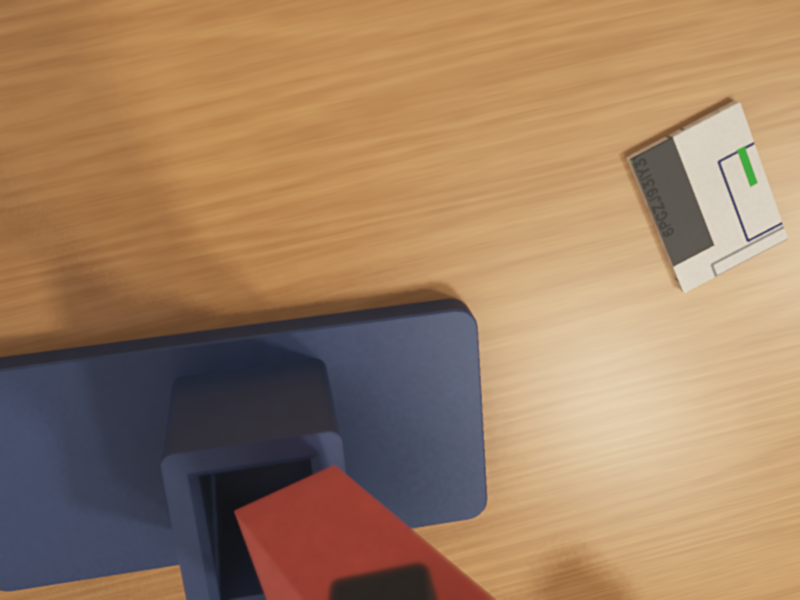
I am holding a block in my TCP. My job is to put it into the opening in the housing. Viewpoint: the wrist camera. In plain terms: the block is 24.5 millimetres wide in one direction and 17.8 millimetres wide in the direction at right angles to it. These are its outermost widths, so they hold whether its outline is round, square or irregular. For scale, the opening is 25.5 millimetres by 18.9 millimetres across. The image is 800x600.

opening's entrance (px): (264, 536)
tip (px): (307, 551)
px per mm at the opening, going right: 5.9
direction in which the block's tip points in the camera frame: [-0.40, -0.14, 0.91]
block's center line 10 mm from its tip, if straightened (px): (311, 588)
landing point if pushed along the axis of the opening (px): (304, 528)

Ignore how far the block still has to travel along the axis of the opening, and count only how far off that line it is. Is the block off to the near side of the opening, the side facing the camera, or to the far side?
near

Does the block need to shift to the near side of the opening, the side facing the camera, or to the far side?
far

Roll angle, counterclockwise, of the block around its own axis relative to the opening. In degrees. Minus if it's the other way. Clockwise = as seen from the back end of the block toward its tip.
9.6

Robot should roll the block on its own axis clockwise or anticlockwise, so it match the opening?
clockwise

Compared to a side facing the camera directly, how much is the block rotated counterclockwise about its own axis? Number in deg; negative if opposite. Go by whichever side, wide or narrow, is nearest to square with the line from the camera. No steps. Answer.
-19.3

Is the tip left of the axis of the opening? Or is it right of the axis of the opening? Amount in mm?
6.9 mm right

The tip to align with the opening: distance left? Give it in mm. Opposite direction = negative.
6.9

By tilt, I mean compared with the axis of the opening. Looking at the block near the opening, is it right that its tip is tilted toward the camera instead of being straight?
No

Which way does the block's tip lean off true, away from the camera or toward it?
Away

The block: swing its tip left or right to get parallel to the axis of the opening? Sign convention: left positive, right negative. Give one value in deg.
-15.5

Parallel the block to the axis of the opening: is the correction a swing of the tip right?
yes
